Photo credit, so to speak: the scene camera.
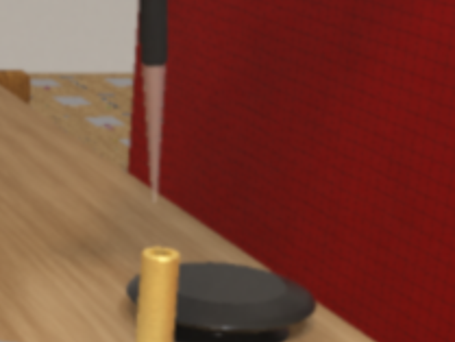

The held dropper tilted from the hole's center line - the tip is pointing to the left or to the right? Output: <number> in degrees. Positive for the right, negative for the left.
+4

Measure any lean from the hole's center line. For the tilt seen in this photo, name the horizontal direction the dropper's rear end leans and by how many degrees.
Left, 4°

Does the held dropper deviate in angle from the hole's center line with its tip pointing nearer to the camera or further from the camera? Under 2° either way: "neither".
Further

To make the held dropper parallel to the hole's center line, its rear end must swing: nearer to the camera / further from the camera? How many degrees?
Further, 6°

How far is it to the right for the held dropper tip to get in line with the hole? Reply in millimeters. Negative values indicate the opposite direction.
+3.0

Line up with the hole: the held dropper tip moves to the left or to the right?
Right

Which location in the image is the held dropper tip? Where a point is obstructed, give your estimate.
[154, 201]

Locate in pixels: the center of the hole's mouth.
[160, 252]

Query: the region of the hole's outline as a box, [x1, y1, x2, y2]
[149, 249, 172, 256]

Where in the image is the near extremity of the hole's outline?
[160, 256]

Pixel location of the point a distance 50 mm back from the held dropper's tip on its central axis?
[153, 31]

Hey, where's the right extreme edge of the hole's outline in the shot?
[172, 253]

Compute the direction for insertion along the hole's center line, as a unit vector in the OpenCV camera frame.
[-0.07, 0.91, 0.42]

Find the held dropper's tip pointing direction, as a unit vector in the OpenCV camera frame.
[0.01, 0.86, 0.51]

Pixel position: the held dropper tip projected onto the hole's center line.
[164, 203]

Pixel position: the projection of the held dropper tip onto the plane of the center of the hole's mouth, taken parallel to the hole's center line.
[150, 250]
